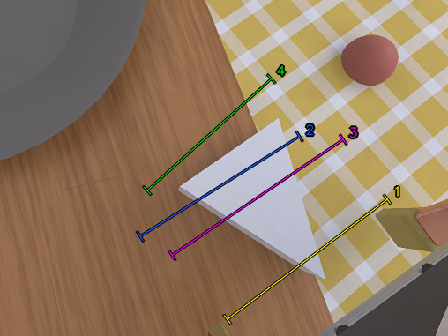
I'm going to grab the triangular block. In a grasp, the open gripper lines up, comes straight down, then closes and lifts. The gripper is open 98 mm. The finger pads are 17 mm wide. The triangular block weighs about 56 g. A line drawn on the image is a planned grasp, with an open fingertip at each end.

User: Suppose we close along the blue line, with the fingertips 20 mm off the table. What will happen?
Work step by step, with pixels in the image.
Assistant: Open fingertips: (140, 236) and (299, 136)
Way in: clear.
The fingers overlap it by 8 mm from their tips.
Width at the pads: 58 mm
Once gripped, the pads press on it about 5° from head-on.
Weight: about 56 g
Center of mass: (252, 193), 13 mm horizontally from the middle of where it's gripped
The pads can hold that.
Answer: It's held firmly, and lifts cleanly.
